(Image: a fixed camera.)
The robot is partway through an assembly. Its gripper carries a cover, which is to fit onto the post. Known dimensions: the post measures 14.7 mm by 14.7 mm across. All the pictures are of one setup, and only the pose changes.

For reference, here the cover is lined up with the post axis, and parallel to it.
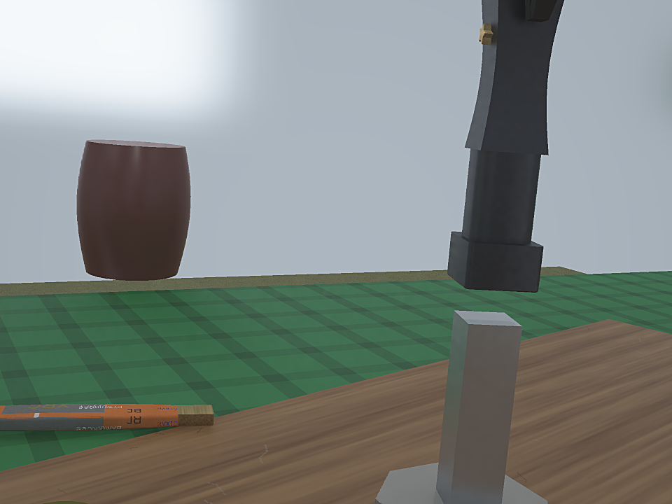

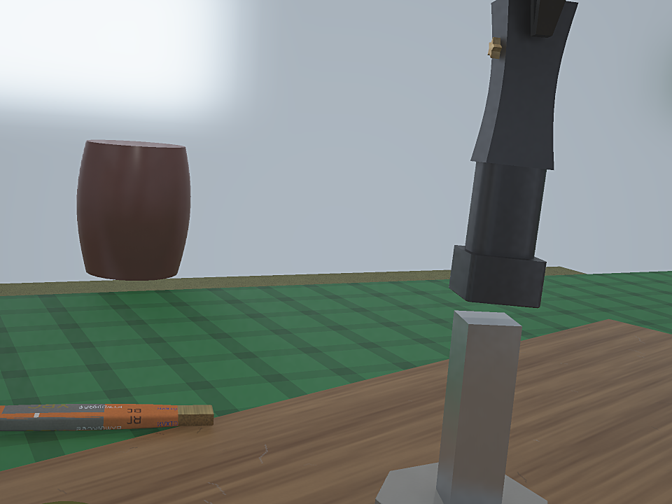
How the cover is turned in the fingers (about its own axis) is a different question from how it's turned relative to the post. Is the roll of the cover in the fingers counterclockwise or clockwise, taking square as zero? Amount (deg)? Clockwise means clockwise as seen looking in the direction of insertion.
counterclockwise, 6 degrees
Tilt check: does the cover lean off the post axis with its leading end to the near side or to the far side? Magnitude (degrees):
near side, 3 degrees
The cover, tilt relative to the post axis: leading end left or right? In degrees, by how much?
left, 2 degrees
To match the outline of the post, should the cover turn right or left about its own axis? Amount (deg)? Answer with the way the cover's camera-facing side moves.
right, 1 degree
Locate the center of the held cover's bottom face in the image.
(492,297)
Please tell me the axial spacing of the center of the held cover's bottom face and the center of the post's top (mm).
6.3 mm

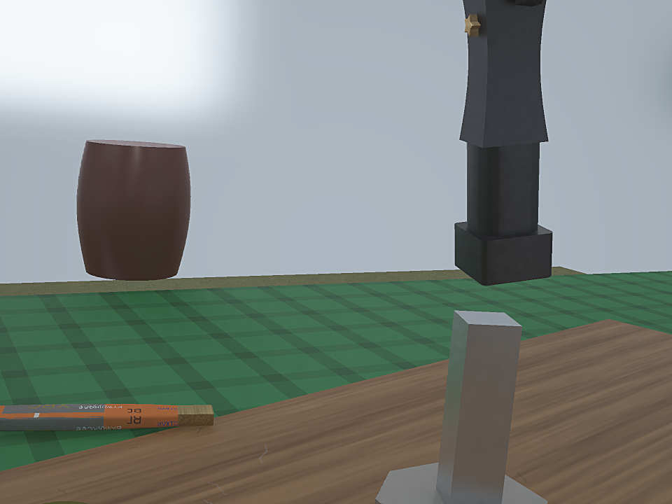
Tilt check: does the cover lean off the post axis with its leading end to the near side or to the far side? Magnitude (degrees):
far side, 9 degrees
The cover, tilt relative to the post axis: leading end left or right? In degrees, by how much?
right, 5 degrees
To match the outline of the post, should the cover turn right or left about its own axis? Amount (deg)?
left, 8 degrees
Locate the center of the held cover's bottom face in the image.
(501,270)
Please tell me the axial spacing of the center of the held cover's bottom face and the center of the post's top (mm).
13.1 mm

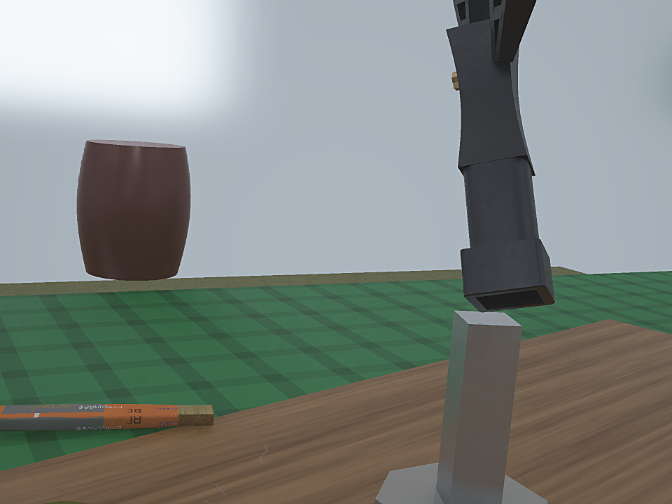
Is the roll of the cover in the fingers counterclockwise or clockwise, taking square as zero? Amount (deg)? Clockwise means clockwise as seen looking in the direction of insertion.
clockwise, 28 degrees
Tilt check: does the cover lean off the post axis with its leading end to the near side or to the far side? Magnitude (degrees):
near side, 26 degrees
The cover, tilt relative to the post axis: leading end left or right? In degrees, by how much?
right, 11 degrees
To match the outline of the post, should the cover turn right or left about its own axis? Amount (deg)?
right, 29 degrees
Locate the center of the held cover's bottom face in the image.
(510,300)
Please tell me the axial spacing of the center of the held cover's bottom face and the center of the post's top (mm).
8.5 mm

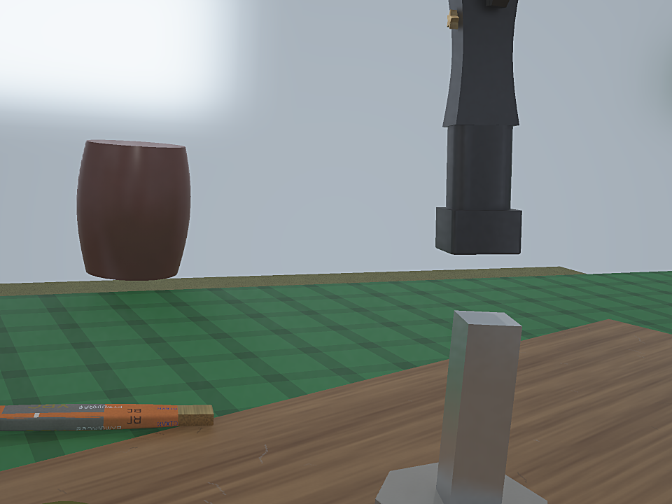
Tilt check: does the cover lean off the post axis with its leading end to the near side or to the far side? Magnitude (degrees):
near side, 3 degrees
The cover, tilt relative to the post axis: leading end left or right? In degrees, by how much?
right, 4 degrees
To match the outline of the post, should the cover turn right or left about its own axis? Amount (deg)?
0 degrees
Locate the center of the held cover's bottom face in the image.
(476,250)
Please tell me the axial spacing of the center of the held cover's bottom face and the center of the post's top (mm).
16.0 mm

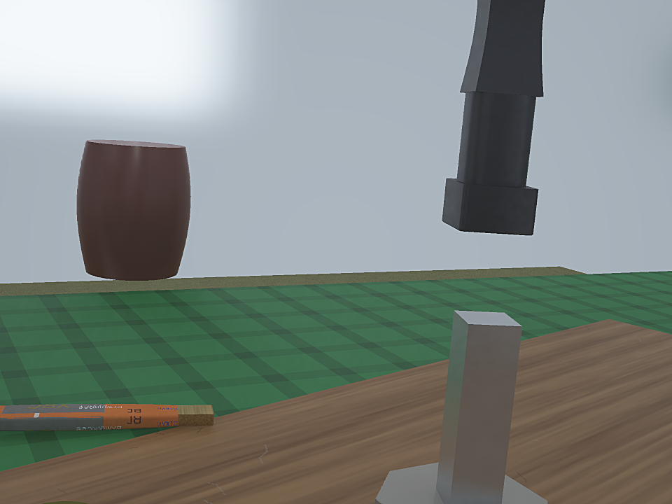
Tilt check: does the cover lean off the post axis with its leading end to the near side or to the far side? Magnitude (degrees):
0 degrees
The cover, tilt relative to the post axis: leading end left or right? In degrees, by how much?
0 degrees
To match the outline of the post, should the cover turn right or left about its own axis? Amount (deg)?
0 degrees
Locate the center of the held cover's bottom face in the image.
(485,228)
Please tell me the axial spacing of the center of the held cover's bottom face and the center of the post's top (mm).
24.4 mm
